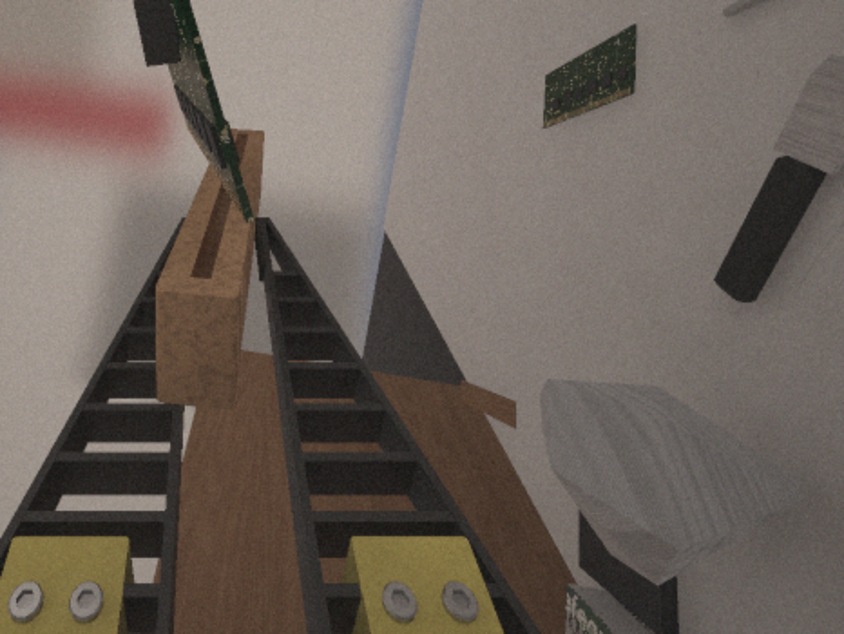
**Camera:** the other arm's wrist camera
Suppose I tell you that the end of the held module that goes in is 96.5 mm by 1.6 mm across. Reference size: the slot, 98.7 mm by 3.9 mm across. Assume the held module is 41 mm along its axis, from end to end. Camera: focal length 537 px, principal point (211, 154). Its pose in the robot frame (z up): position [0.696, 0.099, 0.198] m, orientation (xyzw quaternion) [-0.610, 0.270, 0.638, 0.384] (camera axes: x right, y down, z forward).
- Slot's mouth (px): (228, 182)
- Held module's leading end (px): (210, 160)
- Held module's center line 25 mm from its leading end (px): (182, 70)
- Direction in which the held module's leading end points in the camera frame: [0.28, 0.92, 0.26]
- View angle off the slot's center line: 69 degrees
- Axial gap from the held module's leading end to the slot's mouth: 6 mm
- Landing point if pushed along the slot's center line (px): (210, 179)
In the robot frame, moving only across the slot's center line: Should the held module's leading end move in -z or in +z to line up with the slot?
-z
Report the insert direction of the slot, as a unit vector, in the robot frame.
[-0.96, -0.28, -0.06]
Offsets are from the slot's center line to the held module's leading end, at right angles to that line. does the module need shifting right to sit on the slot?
yes
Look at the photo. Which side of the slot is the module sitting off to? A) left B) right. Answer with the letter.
A
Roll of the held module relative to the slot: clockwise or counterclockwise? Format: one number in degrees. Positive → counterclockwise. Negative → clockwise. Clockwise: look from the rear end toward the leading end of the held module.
17
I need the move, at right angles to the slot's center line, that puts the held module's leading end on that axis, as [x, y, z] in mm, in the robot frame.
[0.6, -0.7, -5.2]
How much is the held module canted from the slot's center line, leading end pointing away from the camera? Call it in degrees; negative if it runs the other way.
-2
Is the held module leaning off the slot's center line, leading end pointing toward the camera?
Yes
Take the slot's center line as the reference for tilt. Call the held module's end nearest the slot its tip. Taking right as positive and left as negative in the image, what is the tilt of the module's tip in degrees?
18°
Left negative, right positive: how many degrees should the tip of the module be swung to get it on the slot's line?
-18°
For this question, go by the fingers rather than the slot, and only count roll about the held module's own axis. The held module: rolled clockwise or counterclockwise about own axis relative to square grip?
Counterclockwise
